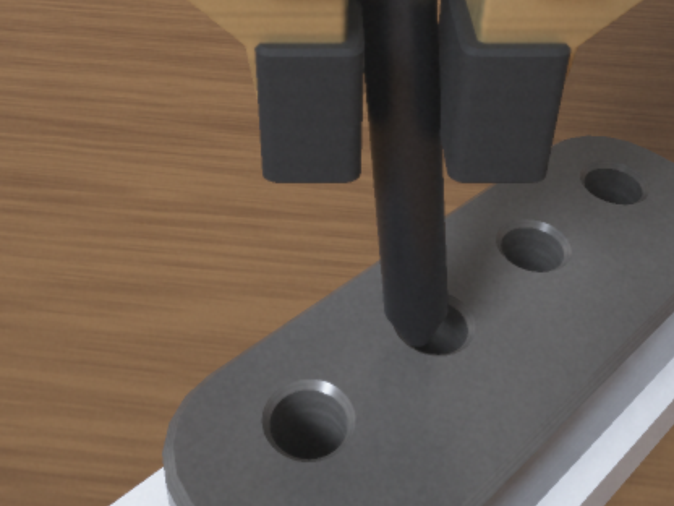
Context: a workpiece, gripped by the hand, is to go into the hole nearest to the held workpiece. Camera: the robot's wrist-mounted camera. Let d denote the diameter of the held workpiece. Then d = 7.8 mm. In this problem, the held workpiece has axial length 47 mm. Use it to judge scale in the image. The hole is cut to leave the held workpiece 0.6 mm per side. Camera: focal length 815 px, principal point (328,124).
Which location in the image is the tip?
(417,337)
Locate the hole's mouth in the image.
(434,321)
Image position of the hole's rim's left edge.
(399,315)
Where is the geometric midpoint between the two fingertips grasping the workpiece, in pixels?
(398,134)
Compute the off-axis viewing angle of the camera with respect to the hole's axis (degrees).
41.0
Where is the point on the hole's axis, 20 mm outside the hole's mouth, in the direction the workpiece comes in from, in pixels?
(452,206)
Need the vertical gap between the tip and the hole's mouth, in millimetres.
1.6
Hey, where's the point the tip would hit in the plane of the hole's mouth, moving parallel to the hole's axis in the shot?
(416,345)
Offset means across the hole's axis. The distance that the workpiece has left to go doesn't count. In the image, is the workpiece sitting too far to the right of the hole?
No
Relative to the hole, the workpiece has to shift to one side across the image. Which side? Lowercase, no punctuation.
right
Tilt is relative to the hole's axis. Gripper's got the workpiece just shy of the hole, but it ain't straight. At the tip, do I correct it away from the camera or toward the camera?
Away
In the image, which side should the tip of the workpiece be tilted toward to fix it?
Left
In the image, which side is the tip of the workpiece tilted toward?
Right
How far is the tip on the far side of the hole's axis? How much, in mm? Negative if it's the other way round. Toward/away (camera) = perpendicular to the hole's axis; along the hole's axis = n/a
-4.3
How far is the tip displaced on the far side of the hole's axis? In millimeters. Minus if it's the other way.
-4.3
